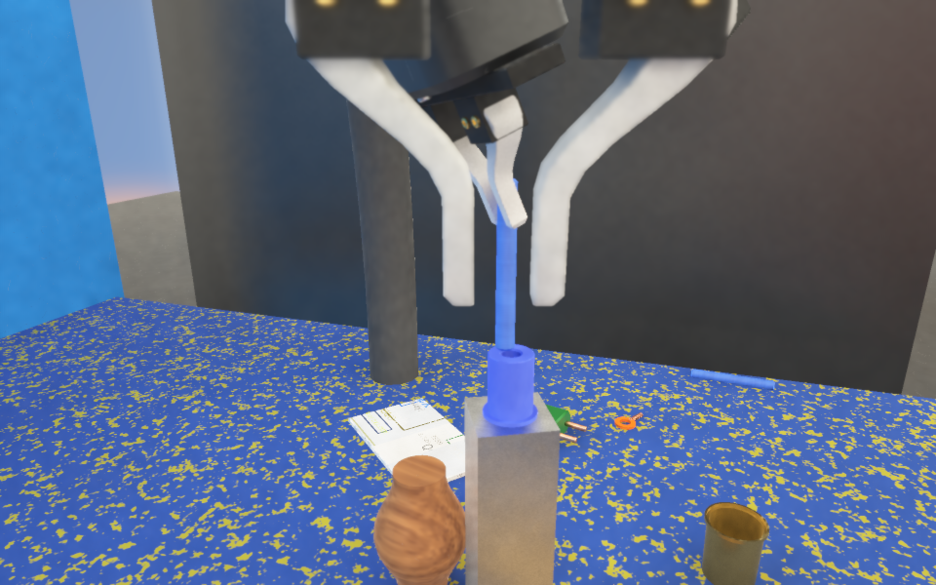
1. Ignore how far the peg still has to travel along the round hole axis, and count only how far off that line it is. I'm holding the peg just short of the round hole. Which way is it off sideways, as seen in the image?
Left.

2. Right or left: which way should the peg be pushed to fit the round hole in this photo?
It should be pushed to the right.

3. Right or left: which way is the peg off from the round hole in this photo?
It's off to the left.

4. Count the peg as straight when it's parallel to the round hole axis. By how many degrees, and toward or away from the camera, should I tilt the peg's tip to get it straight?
6 degrees, away from the camera.

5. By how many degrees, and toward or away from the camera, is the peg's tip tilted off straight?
6 degrees, toward the camera.

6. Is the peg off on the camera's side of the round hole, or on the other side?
the camera's side
